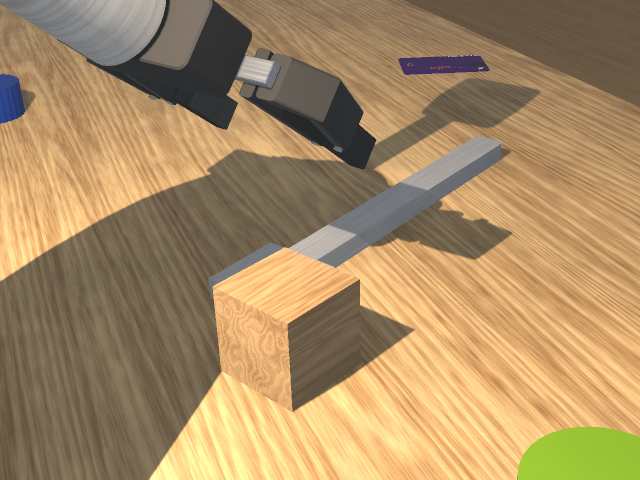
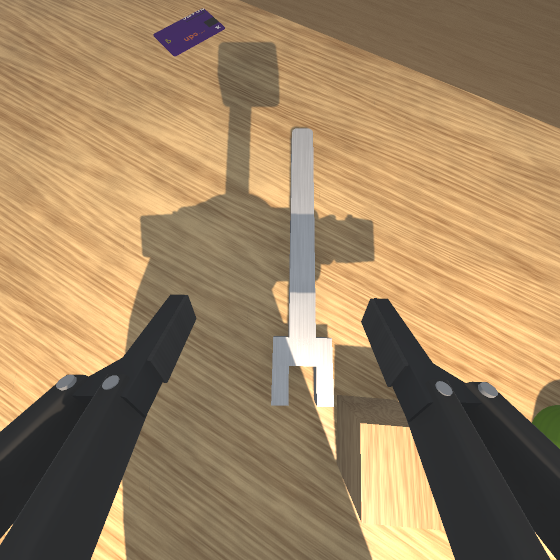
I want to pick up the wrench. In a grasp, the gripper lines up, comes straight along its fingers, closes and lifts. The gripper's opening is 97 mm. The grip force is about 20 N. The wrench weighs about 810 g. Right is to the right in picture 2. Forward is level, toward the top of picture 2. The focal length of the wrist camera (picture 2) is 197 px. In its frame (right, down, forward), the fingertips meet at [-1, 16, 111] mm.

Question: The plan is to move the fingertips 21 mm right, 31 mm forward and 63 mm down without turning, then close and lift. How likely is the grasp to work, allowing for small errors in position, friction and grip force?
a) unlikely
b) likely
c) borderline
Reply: c

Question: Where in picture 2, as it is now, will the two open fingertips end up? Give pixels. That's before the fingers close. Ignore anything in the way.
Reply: [248, 278] and [355, 280]

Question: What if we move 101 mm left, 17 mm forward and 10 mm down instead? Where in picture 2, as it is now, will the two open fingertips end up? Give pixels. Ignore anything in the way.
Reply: [41, 281] and [195, 283]

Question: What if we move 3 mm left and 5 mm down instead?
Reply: [192, 307] and [356, 310]

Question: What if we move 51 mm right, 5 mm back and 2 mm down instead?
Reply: [283, 316] and [454, 319]

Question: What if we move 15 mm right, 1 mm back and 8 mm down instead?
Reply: [223, 309] and [384, 312]
